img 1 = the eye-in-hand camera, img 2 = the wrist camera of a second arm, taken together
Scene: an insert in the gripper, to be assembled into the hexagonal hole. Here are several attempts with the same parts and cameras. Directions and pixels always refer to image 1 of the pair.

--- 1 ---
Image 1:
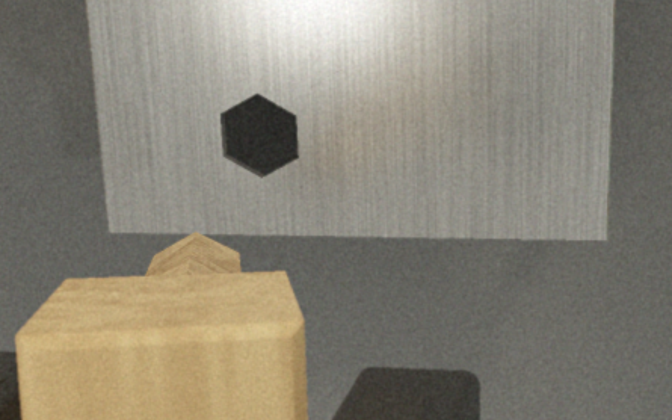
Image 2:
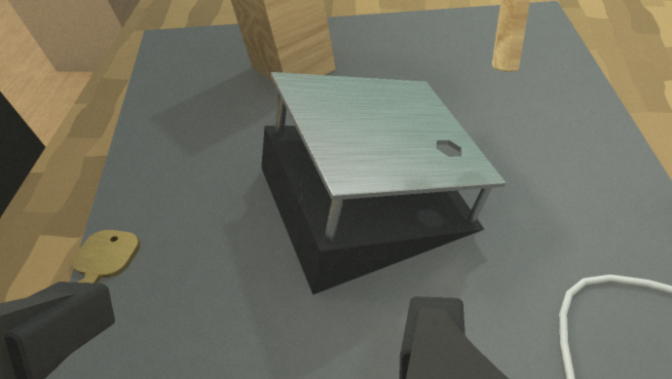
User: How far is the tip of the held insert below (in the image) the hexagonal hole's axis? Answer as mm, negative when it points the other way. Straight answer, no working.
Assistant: +15
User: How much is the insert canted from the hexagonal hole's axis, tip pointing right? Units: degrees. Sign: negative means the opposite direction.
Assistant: -15
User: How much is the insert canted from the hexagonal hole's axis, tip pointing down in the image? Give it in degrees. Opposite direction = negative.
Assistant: +7
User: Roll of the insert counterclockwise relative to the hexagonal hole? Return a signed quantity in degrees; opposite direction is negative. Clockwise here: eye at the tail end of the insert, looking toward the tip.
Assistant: 0
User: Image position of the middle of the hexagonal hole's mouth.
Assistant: [259, 136]
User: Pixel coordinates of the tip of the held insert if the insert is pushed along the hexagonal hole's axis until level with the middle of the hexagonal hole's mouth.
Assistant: [265, 211]

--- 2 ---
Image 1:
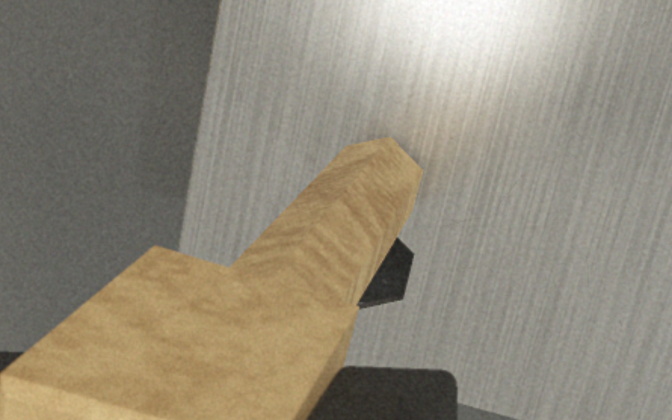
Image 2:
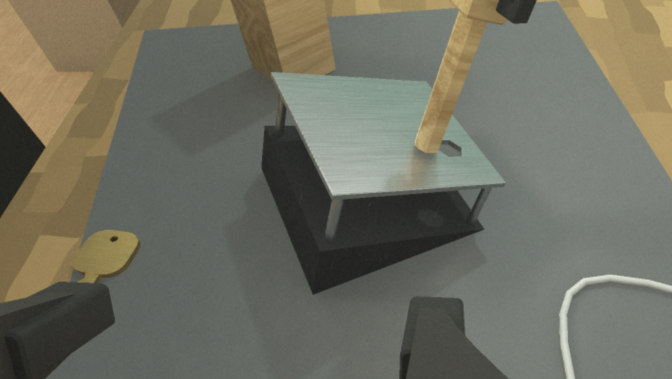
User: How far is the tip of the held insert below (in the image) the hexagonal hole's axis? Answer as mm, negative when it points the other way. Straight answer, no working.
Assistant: -14
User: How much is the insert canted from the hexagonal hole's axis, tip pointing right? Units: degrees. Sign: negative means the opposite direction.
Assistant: -1
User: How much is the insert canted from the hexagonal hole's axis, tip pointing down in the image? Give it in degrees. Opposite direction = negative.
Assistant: -2
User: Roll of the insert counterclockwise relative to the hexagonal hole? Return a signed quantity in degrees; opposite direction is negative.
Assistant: -2
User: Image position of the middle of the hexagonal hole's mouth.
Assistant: [366, 264]
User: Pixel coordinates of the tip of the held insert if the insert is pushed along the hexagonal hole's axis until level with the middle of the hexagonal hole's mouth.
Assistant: [382, 175]

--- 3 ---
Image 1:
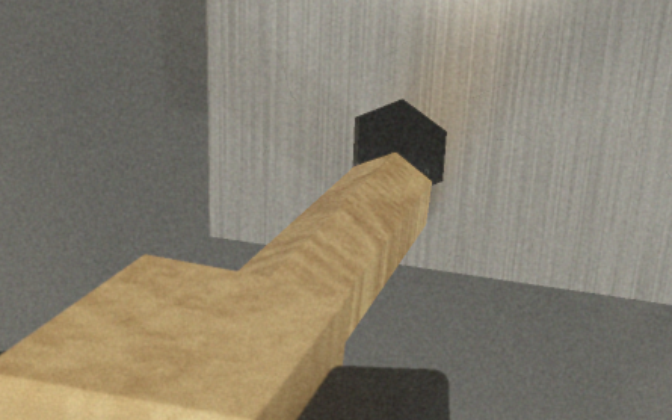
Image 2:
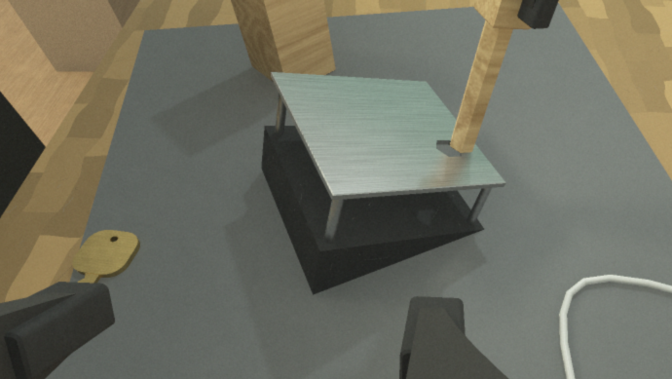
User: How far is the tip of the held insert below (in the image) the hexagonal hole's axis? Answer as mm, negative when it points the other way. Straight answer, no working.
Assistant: +7
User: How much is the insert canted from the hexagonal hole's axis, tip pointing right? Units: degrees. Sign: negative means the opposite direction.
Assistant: -1
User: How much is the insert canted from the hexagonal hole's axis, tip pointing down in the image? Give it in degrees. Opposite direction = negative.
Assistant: +6
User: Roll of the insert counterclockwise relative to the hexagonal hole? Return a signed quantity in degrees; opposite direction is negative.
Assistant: -2
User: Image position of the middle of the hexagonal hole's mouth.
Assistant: [399, 149]
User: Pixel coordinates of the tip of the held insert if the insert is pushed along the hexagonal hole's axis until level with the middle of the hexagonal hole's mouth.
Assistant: [393, 191]

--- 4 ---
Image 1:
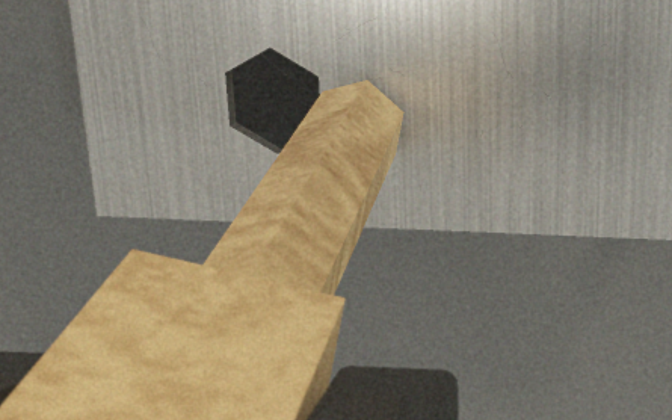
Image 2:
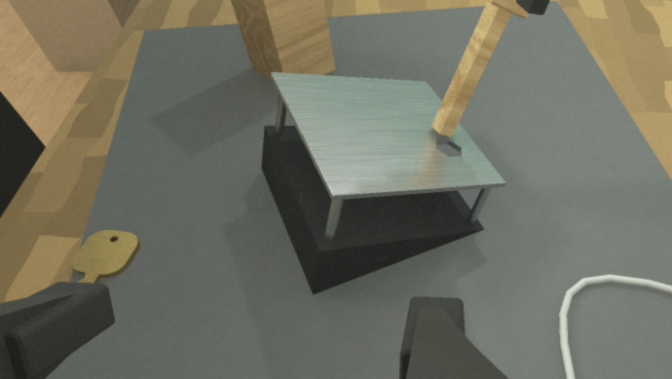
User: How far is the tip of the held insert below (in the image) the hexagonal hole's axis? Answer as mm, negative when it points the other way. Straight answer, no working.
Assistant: +3
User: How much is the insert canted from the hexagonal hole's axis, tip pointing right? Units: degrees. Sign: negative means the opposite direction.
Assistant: -2
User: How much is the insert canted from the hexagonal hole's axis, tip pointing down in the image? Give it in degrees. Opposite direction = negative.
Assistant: -8
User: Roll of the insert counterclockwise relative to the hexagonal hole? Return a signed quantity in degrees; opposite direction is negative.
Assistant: -14
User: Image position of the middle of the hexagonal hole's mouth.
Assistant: [273, 101]
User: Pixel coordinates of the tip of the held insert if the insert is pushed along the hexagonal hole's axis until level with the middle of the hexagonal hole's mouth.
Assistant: [363, 119]
